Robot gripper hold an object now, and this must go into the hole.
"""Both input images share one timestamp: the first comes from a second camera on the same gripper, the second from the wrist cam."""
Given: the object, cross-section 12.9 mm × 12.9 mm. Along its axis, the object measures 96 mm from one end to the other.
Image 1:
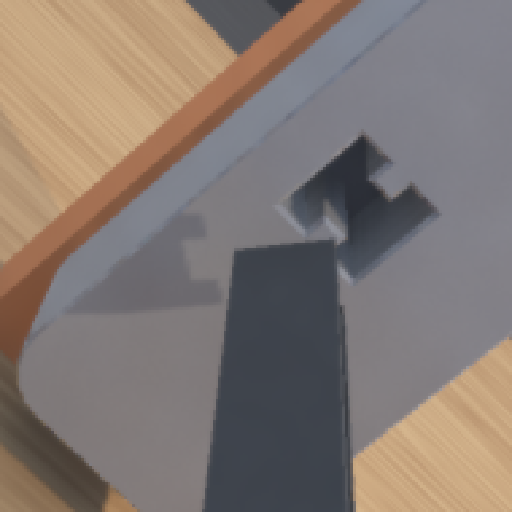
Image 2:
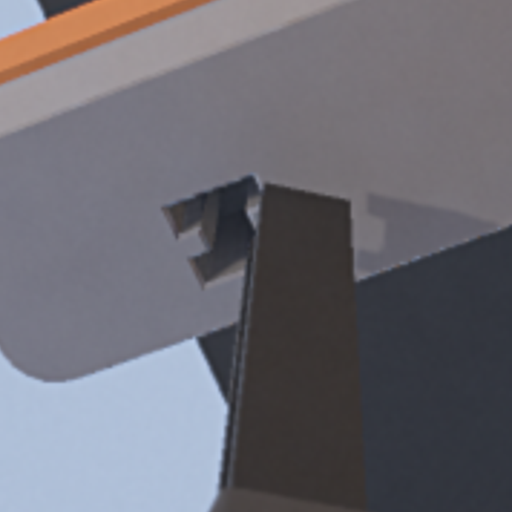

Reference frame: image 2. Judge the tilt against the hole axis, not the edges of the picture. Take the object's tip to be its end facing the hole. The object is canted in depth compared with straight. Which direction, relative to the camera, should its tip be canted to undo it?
Toward the camera
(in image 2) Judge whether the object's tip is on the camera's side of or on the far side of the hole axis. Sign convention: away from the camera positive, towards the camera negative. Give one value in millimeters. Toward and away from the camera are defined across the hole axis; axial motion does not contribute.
-5.7
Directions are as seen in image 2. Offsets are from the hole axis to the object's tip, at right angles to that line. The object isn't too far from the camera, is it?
No, it isn't.
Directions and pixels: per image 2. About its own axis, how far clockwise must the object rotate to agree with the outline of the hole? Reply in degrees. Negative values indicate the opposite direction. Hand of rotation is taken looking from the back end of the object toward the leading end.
-35
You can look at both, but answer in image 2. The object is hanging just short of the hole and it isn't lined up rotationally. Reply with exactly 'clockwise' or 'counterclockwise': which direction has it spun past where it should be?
clockwise
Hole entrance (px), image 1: (357, 209)
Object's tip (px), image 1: (290, 289)
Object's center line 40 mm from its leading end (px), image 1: (285, 464)
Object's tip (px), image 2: (297, 230)
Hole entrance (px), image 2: (228, 232)
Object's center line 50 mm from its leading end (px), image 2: (289, 435)
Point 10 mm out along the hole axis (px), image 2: (223, 264)
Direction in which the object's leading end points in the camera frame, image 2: [-0.01, -0.34, 0.94]
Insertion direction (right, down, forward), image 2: [-0.01, -0.38, 0.93]
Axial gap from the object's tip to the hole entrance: 7.8 mm
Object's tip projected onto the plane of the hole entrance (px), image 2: (298, 205)
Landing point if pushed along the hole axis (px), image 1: (292, 265)
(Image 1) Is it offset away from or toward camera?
Away
